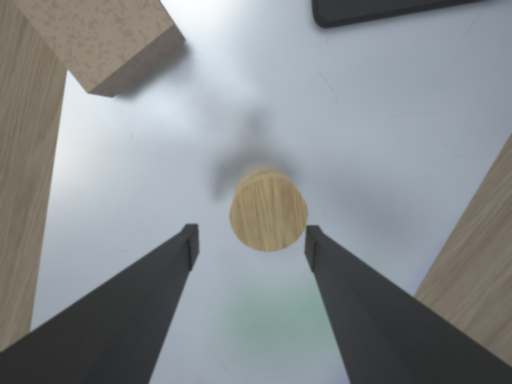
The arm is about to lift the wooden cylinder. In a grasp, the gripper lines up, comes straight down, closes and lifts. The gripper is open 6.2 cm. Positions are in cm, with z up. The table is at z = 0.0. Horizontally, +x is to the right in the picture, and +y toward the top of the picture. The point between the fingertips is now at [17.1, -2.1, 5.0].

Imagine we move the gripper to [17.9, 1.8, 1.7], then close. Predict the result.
A finger catches its edge, and pushes it aside.

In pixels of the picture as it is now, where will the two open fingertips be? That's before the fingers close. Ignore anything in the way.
[218, 163] and [310, 164]

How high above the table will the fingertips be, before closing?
1.7 cm
